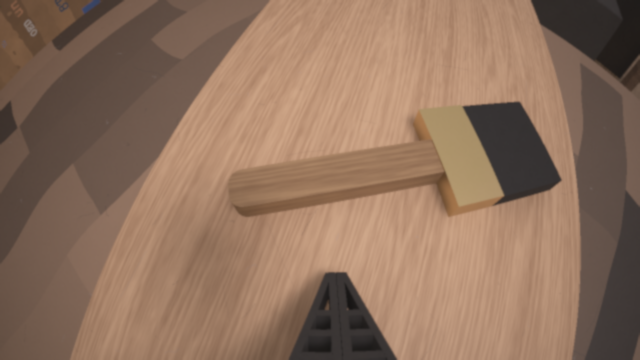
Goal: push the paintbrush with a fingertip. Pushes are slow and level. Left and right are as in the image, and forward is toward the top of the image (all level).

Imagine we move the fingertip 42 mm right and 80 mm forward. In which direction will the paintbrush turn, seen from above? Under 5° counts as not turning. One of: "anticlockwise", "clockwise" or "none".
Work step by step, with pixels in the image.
The push goes from [335, 281] to [413, 119].
In the image, it goes mostly up.
The center of mass is at [444, 159].
The push's line passes left of the center of mass.
Pushing up, left of the center of mass, turns it clockwise.
Answer: clockwise

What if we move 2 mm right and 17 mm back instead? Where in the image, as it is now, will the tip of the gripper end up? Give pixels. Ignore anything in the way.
[341, 324]

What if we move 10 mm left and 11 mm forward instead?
[311, 253]
